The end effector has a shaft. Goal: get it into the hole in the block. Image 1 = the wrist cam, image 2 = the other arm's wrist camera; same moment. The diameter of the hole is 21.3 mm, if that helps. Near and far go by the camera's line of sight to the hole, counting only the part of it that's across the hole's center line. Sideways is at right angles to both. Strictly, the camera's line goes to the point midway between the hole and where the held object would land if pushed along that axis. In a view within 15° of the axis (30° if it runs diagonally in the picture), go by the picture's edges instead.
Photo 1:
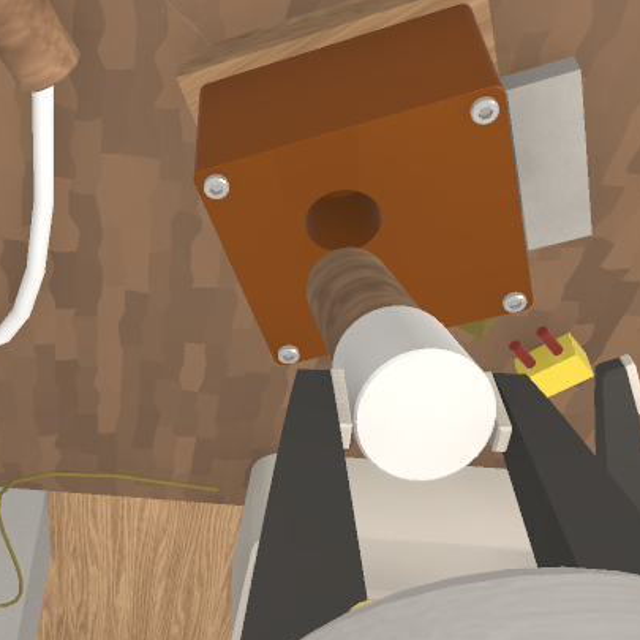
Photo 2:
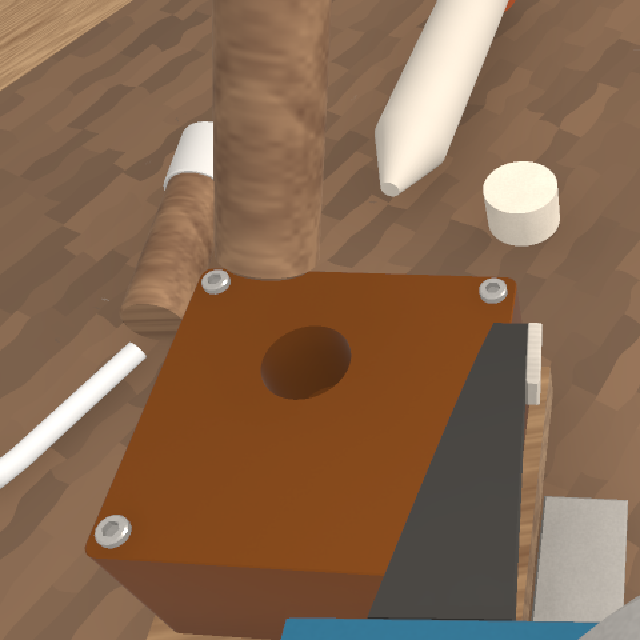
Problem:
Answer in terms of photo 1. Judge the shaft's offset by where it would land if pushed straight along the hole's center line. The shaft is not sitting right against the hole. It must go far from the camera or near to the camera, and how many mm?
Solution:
Far from the camera, by 4 mm.
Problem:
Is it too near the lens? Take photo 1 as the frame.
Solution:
Yes
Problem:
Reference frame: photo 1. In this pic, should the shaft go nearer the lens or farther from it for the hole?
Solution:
Farther
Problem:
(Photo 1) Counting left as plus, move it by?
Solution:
-1 mm
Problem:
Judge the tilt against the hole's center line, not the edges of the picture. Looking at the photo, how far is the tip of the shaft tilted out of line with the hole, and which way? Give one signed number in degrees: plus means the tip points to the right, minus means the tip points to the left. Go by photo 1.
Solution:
-6.9°
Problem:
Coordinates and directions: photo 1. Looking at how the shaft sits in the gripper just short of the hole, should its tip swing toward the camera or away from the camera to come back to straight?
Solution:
Its tip should swing 26.0° toward the camera.
